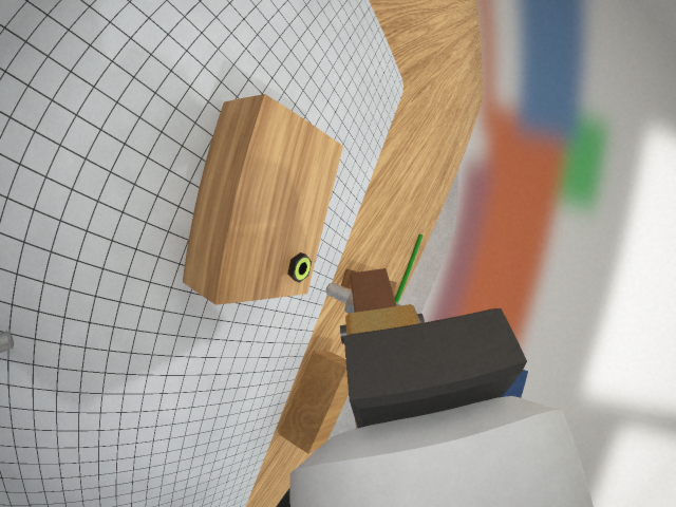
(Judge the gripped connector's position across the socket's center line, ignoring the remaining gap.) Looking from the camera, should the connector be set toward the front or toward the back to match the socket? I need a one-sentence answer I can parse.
It should be set toward the back.

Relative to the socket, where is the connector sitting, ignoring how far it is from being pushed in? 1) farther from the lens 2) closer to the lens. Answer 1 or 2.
2

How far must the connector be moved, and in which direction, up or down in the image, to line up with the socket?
4 mm up

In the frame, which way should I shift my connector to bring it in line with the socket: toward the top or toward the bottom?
top

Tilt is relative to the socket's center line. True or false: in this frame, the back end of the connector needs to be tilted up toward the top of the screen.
True

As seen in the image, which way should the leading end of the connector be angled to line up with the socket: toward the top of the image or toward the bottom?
bottom

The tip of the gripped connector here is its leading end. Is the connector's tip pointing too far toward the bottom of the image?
No
